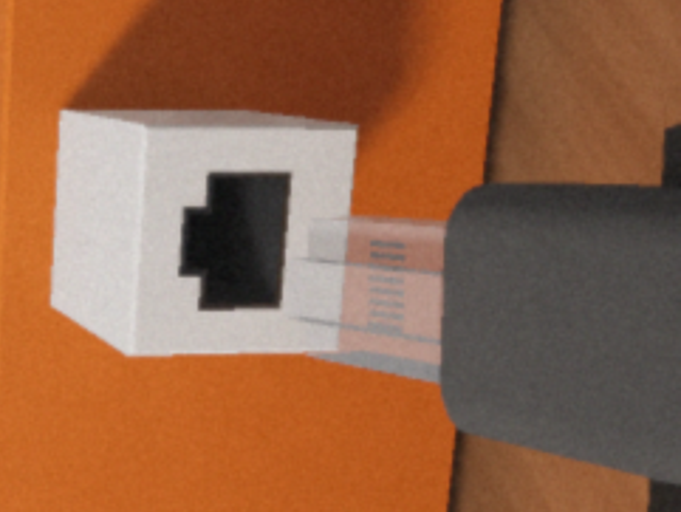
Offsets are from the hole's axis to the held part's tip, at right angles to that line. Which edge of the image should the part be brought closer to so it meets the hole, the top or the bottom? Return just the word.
top

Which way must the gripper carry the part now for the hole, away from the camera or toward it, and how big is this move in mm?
Toward the camera, 1.5 mm.

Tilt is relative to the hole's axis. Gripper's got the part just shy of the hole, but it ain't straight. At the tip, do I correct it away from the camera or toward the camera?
Away

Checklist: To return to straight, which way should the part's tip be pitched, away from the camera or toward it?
The tip should be pitched 12.1° away from the camera.

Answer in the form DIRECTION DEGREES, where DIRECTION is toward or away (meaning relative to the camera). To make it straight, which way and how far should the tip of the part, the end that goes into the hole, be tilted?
away 12.1

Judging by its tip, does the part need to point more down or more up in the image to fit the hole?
up
